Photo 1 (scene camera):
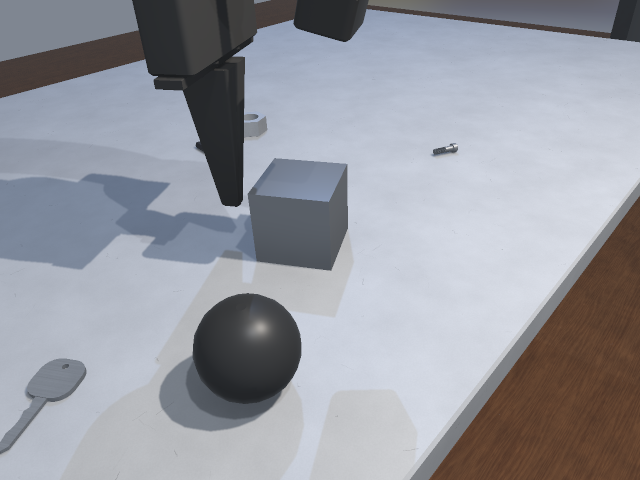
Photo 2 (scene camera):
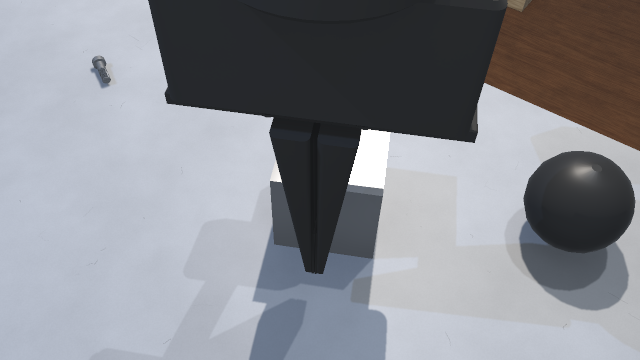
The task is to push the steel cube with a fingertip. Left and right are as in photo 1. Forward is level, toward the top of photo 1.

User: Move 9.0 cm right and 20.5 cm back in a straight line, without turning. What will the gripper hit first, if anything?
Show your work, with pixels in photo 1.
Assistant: Path of the gripper's tip: (232, 203) to (373, 435)
Height above the table: 3.0 cm to 3.0 cm
After 2.8 cm, a finger hits the steel cube at (254, 185).
Answer: The steel cube
